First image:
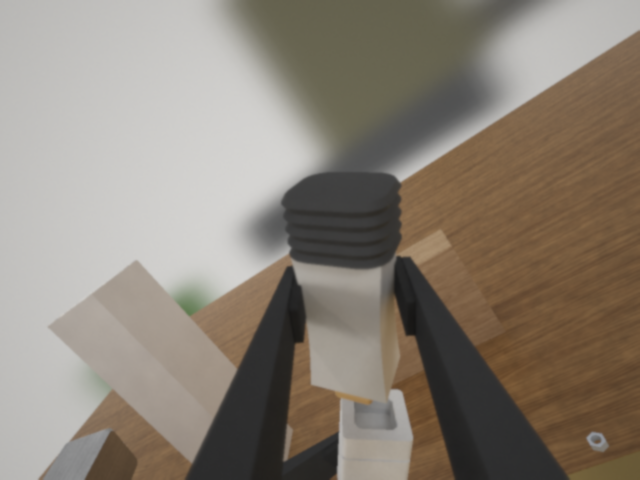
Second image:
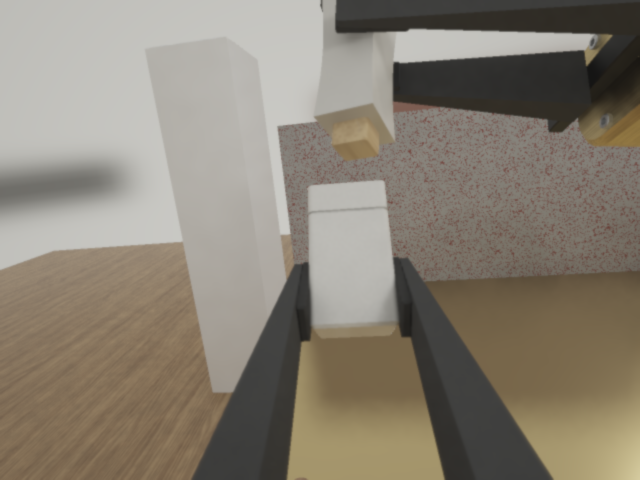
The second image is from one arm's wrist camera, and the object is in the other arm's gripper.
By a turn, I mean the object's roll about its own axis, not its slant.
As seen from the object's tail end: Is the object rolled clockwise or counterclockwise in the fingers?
clockwise

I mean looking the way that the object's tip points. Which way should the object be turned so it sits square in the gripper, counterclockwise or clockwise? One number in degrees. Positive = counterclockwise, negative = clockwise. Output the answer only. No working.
+20.8

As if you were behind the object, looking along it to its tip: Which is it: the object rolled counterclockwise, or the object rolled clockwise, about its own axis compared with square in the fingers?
clockwise
